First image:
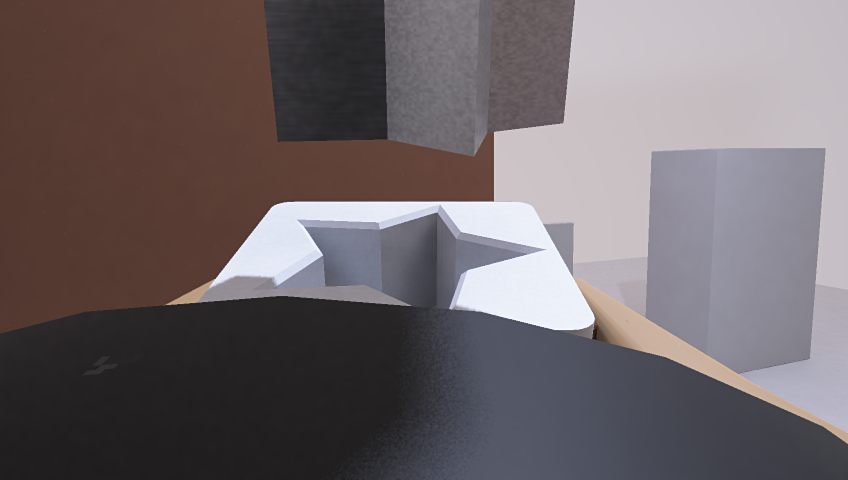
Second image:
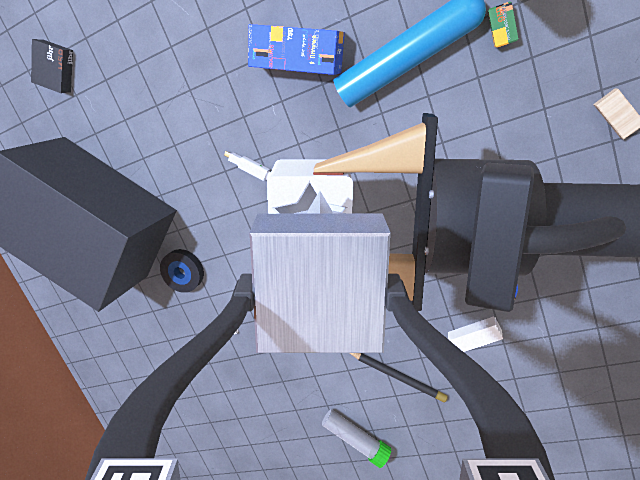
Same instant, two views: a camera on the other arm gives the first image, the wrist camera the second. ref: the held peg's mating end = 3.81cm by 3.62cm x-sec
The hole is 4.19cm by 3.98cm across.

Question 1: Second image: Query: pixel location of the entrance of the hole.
(310, 219)

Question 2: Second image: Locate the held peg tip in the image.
(319, 226)

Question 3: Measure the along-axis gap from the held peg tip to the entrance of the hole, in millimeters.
21 mm

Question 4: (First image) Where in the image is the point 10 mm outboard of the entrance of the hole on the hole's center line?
(396, 189)

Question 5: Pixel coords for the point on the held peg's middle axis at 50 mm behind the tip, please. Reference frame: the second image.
(319, 262)

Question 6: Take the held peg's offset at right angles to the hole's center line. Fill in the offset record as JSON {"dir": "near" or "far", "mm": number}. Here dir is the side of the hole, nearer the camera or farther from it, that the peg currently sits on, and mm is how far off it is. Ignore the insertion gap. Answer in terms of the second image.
{"dir": "near", "mm": 3}

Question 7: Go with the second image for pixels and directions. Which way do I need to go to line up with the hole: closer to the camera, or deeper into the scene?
Deeper into the scene.

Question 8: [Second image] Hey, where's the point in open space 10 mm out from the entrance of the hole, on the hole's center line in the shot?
(309, 225)

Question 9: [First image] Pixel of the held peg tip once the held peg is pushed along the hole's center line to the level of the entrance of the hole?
(417, 264)

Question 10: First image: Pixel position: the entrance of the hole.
(397, 249)

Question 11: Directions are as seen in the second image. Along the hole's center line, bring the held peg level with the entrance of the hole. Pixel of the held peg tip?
(319, 214)

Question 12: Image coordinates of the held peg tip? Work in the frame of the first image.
(417, 123)

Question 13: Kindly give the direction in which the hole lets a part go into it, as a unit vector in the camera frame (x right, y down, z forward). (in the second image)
[0.00, -0.35, 0.94]

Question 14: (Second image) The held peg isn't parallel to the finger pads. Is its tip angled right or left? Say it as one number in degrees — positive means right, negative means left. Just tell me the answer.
0.0

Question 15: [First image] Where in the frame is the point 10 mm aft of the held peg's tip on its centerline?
(416, 45)

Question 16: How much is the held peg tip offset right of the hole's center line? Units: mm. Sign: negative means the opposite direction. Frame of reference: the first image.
3

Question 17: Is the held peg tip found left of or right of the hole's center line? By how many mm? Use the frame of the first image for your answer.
Right, 3 mm

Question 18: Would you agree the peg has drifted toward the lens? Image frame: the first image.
Yes

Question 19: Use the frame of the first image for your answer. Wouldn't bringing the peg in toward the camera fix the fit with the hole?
No
